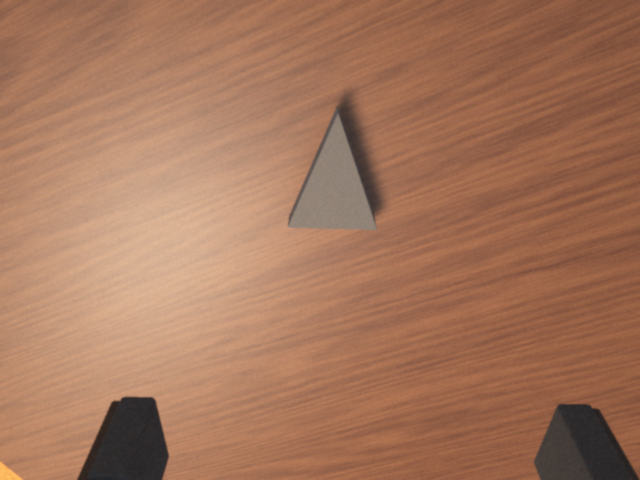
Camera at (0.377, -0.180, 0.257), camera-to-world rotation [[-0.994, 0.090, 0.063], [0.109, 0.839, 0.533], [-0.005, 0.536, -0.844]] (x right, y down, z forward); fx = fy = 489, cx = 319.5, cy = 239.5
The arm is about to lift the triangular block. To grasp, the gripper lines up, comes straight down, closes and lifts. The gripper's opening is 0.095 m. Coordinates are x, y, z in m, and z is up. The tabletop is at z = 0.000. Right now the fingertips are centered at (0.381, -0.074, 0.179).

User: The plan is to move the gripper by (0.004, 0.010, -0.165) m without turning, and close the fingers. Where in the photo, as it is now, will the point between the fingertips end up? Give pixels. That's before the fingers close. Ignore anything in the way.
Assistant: (331, 180)

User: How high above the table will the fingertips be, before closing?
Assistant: 0.014 m

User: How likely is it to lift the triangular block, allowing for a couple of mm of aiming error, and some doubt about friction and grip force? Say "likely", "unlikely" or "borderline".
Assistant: borderline
